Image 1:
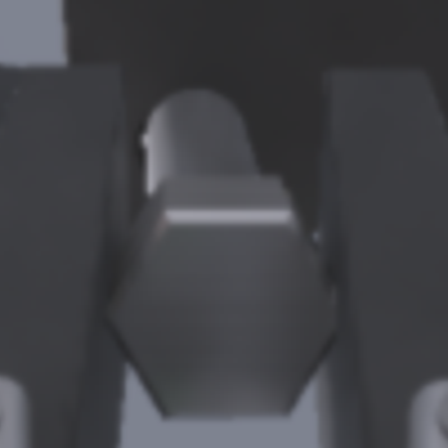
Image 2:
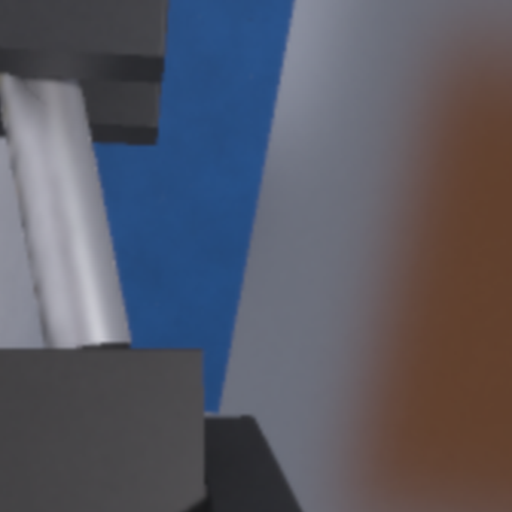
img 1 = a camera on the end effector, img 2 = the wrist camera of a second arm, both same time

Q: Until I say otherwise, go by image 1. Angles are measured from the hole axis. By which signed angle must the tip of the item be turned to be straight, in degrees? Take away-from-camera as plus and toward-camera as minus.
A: -10°
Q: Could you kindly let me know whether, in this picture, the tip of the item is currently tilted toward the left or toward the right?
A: The tip is tilted toward the left.
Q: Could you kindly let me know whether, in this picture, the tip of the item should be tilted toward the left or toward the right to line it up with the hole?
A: The tip should be tilted toward the right.
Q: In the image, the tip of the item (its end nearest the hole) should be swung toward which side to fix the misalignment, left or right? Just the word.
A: right
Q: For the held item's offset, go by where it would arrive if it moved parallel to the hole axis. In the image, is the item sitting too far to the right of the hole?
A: Yes
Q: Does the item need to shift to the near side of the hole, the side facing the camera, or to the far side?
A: far
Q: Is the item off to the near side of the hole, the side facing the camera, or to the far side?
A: near
